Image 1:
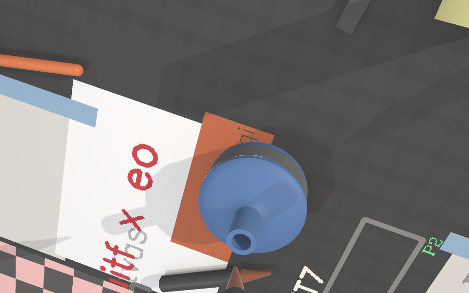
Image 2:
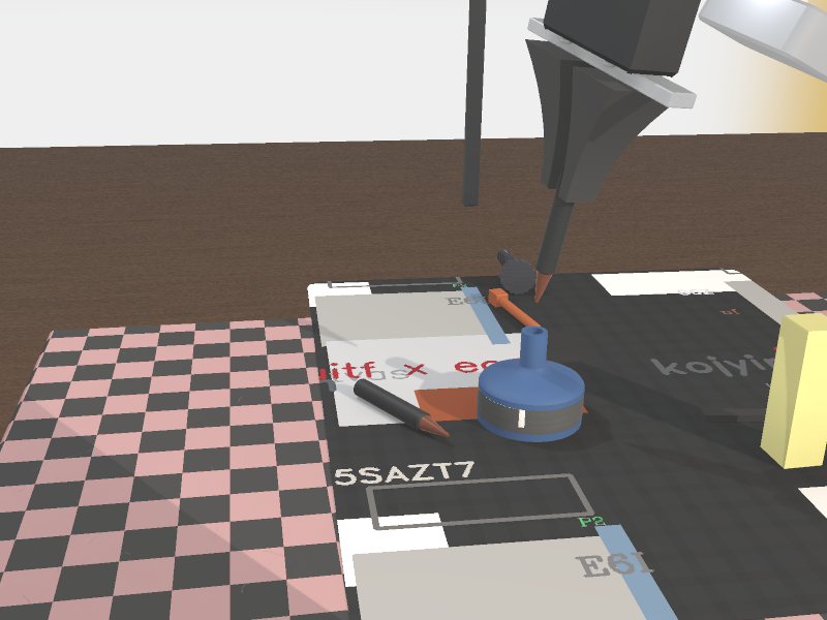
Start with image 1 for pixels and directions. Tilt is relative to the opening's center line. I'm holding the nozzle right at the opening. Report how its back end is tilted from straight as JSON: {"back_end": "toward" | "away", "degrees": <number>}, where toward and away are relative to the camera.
{"back_end": "toward", "degrees": 8}
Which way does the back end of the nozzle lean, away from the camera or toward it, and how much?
Toward the camera, 8 degrees.
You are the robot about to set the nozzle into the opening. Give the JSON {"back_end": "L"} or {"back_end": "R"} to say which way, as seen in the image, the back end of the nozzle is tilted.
{"back_end": "R"}
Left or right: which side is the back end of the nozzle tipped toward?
Right
